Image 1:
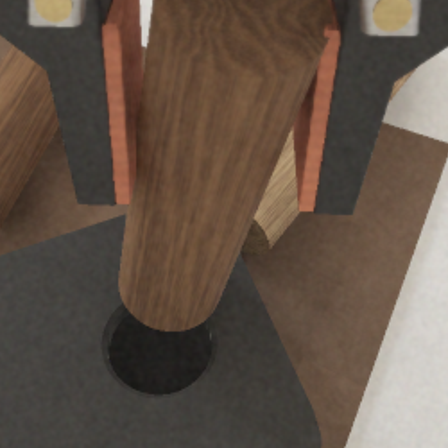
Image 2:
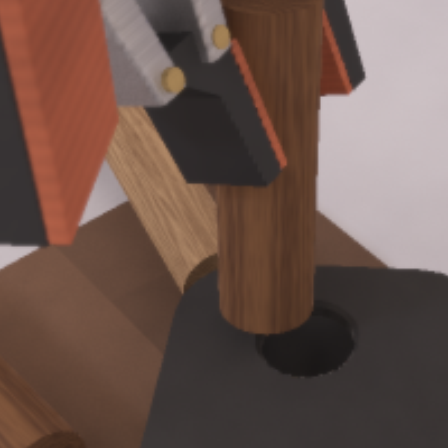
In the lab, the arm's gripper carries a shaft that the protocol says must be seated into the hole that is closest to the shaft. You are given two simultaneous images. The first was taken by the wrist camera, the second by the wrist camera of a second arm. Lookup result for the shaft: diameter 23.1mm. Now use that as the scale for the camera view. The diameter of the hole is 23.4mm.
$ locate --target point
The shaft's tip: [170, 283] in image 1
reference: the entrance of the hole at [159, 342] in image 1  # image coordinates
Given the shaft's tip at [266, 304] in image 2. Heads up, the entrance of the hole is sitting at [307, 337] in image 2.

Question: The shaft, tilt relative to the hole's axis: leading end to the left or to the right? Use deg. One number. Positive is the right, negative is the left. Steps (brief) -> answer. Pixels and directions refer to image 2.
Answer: Leading end at [266, 304]
50 mm back along its center line: [266, 125]
If it were straight, that would be at [246, 144]
The difference has a component of 22.0 px to the right
At about 4.63 px/mm, that's 22.0 / 4.63 = 4.8 mm
Its upper end leans asin(4.8 / 50) = 6° that way, so its leading end points to the left
Answer: -6

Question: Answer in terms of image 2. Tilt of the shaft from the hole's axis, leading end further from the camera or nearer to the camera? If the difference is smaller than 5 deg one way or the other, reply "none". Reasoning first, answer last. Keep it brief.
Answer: If it were straight, the shaft would be seen about 43° from end-on
It's seen about 51° from end-on
Its upper end leans 51 - 43 = 8° further from the camera, so its leading end points nearer to the camera
Answer: nearer

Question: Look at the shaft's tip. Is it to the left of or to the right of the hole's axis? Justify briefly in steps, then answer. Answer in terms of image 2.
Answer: Leading end at [266, 304], hole at [307, 337]
Gap along the axis ≈ 4.3 mm
Pushed straight in, it lands at [267, 315]
Its miss has a component of 36.7 px to the left
Scale that way ≈ 4.05 px/mm
Offset = 36.7 / 4.05 = 9.1 mm
Answer: left

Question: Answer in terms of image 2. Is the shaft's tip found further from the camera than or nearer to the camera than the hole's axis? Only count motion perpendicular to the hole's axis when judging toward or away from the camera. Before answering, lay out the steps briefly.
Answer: Image 2: leading end at [266, 304], hole at [307, 337]
Image 1: leading end at [170, 283], hole at [159, 342]
Let g be the gap along the axis, d the offset away from image 2's camera, and s the offset to the right in image 2
s ≈ -9.1 mm
In image 2 it looks 9.1 mm out along the axis: 0.66 g + 0.75 d + 0.02 s = 9.1
In image 1 it looks 4.4 mm across the axis (right is positive): 0.92 d + 0.39 s = 4.4
Solving: g = 4.2 mm, d = 8.6 mm
Answer: further
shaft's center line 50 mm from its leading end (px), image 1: [205, 151]
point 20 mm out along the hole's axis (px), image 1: [153, 304]
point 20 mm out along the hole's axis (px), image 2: [302, 280]
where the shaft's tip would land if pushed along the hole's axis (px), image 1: [171, 292]

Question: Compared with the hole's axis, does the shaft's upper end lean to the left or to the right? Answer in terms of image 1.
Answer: right

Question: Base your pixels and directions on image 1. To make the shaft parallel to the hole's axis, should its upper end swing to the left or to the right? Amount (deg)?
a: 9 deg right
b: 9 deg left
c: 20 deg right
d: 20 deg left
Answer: b
